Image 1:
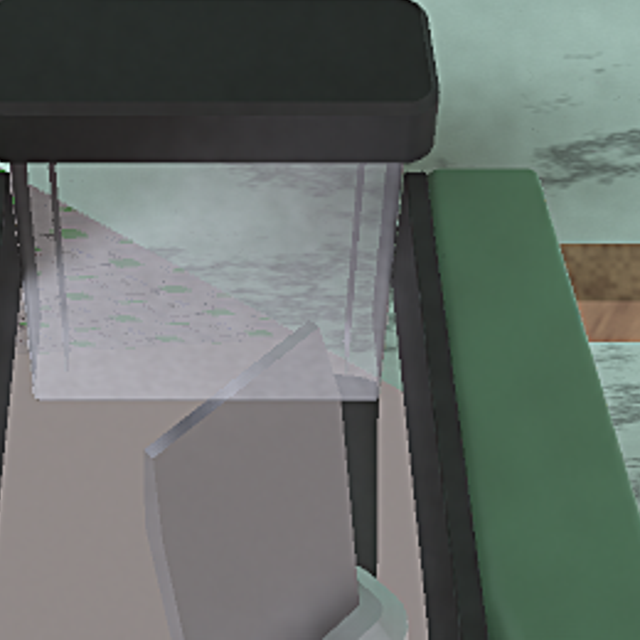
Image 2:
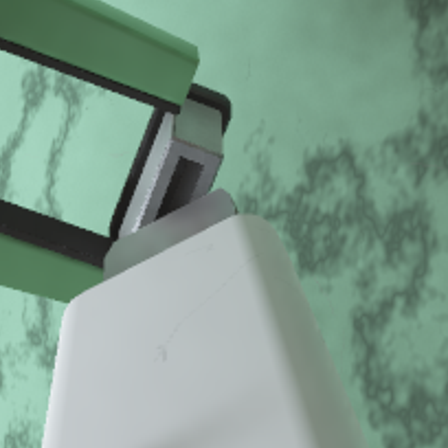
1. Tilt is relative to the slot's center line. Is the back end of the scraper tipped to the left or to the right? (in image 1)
right
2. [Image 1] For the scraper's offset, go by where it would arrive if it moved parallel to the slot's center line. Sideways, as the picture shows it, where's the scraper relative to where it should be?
Too far right
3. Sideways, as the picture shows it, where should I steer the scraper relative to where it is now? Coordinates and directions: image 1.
Further left
